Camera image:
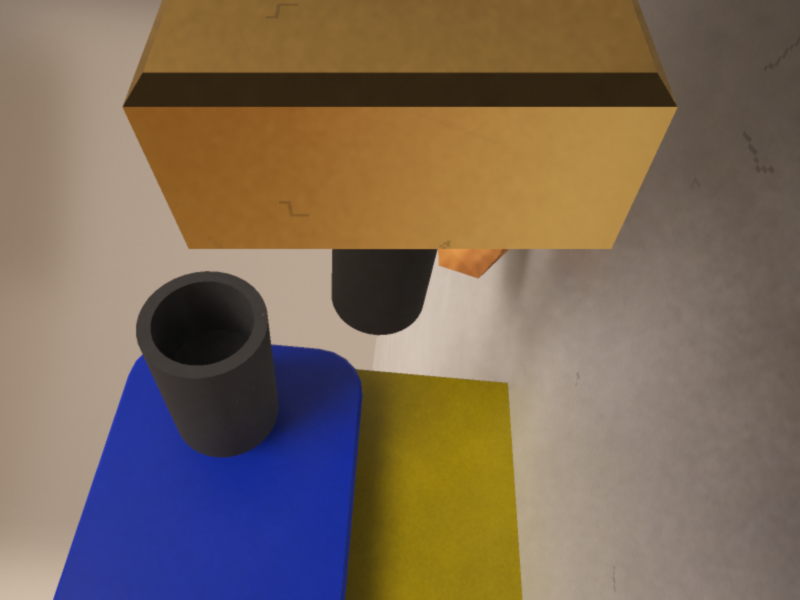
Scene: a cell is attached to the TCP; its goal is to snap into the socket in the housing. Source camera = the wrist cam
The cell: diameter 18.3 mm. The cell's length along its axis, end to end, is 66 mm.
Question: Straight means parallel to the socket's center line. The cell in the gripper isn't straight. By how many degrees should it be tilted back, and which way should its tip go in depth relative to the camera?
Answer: 1.7°, tip toward the camera
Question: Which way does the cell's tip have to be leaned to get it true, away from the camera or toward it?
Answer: Toward
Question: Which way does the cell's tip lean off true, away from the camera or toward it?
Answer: Away
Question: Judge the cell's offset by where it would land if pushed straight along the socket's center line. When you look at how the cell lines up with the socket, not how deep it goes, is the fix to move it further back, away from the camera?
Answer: No
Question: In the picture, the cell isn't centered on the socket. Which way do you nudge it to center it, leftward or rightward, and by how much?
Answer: Leftward, 33 mm
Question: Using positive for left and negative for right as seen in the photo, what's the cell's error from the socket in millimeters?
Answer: -33 mm
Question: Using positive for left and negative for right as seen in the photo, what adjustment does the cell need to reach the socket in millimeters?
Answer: +33 mm
